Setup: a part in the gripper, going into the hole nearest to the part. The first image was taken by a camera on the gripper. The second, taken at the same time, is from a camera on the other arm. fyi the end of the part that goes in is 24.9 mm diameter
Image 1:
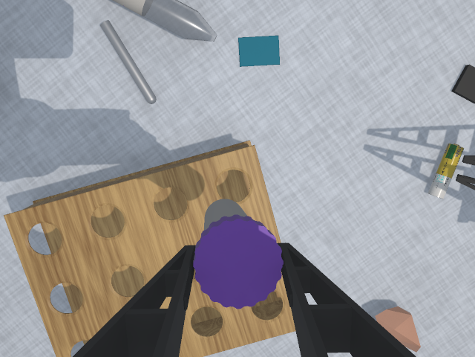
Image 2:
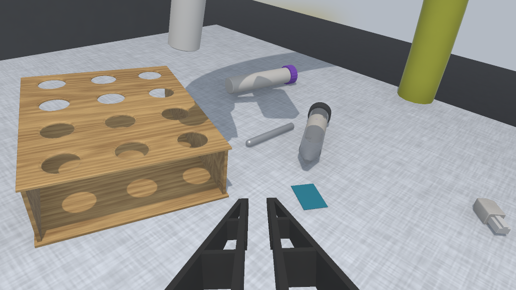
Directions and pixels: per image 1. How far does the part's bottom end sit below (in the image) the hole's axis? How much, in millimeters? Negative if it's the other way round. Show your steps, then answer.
Tip at (224, 218), hole at (233, 186)
Gap along the axis ≈ 81.2 mm
Pushed straight in, it lands at (223, 194)
Its miss has a component of 7.6 px toward the bottom of the picture
Scale that way ≈ 1.23 px/mm
Offset = 7.6 / 1.23 = 6.2 mm
Answer: 6.2

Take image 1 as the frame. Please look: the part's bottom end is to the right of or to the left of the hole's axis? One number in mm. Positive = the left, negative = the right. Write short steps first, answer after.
Tip at (224, 218), hole at (233, 186)
Gap along the axis ≈ 81.2 mm
Pushed straight in, it lands at (223, 194)
Its miss has a component of 9.9 px to the left
Scale that way ≈ 1.24 px/mm
Offset = 9.9 / 1.24 = 8.0 mm
Answer: 8.0

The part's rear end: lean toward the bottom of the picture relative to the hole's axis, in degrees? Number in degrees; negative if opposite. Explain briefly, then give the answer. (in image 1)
Tip at (224, 218)
50 mm back along its center line: (228, 230)
If it were straight, that would be at (225, 242)
The difference has a component of 11.2 px toward the top of the picture
At about 1.9 px/mm, that's 11.2 / 1.9 = 5.9 mm
Its rear end leans asin(5.9 / 50) = 7° that way, so its tip points toward the bottom of the picture
Answer: -7

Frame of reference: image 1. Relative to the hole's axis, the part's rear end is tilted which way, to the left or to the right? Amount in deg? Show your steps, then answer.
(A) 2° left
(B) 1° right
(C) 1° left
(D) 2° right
Tip at (224, 218)
50 mm back along its center line: (228, 230)
If it were straight, that would be at (225, 242)
The difference has a component of 3.1 px to the right
At about 1.96 px/mm, that's 3.1 / 1.96 = 1.6 mm
Its rear end leans asin(1.6 / 50) = 2° that way, so its tip points to the left
Answer: D

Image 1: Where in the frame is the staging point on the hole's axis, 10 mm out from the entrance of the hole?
(233, 188)

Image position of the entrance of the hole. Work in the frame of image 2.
(192, 138)

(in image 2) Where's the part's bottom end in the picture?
(183, 46)

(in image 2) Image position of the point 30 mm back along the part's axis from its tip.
(188, 7)

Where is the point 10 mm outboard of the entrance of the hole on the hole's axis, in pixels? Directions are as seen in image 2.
(192, 128)

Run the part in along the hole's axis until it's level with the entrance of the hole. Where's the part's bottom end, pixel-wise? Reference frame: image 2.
(185, 134)

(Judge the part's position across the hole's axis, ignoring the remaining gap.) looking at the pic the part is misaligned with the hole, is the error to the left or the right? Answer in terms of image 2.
to the left

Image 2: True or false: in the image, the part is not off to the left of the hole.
False
